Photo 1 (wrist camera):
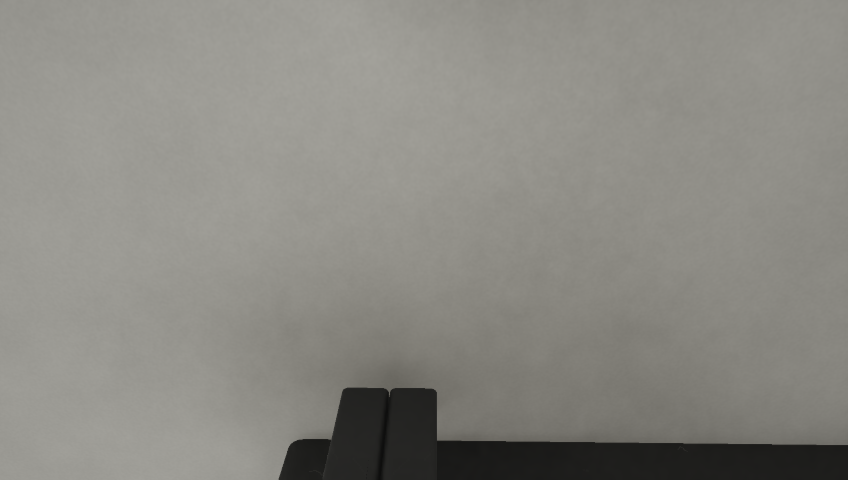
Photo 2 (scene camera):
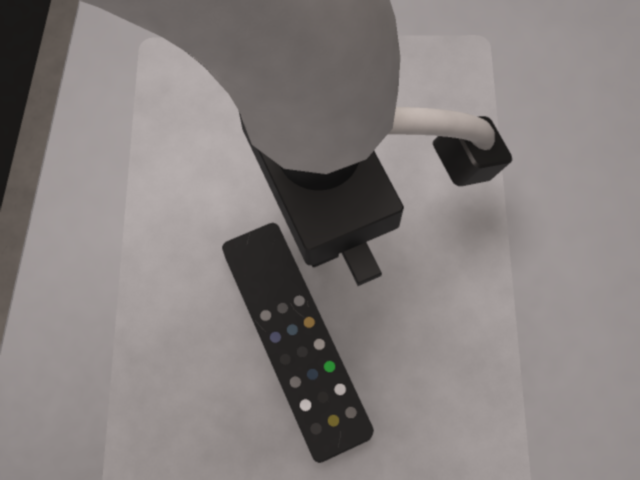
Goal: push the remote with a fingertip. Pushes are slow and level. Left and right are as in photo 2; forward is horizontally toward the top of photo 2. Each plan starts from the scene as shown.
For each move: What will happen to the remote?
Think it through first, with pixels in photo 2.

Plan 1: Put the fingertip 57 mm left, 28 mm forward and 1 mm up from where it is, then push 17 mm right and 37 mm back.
Center of mass: (295, 338)
Path: (238, 211) to (261, 262)
The line of the push goes through the center of mass.
That leaves almost no lever to turn it.
Answer: It slides along with almost no turn.

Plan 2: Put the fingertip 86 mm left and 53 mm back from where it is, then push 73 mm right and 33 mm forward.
Center of mass: (295, 338)
Path: (189, 324) to (301, 276)
Looking along the push, its line passes 37 mm left of the center of mass.
Pushing on the left turns it clockwise.
Answer: It slides, and turns clockwise by about 35° (seen from above).

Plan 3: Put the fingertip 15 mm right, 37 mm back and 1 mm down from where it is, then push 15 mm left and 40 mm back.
Center of mass: (295, 338)
Path: (342, 302) to (319, 361)
Looking along the push, its line passes 21 mm left of the center of mass.
Pushing on the left turns it clockwise.
Answer: It slides, and turns clockwise by about 10° (seen from above).

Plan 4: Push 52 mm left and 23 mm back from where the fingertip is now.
Center of mass: (295, 338)
Path: (320, 249) to (243, 282)
Looking along the push, its line passes 49 mm right of the center of mass.
Pushing on the right turns it counterclockwise.
Answer: It slides, and turns counterclockwise by about 30° (seen from above).

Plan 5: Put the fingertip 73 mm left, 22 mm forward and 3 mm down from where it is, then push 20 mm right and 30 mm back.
Center of mass: (295, 338)
Path: (215, 220) to (242, 261)
The line of the push goes through the center of mass.
That leaves almost no lever to turn it.
Answer: It slides along with almost no turn.

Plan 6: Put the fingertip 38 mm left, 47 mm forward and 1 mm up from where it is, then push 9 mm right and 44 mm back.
Center of mass: (295, 338)
Path: (265, 186) to (277, 244)
Looking along the push, its line passes 1 mm left of the center of mass.
That leaves almost no lever to turn it.
Answer: It slides along with almost no turn.
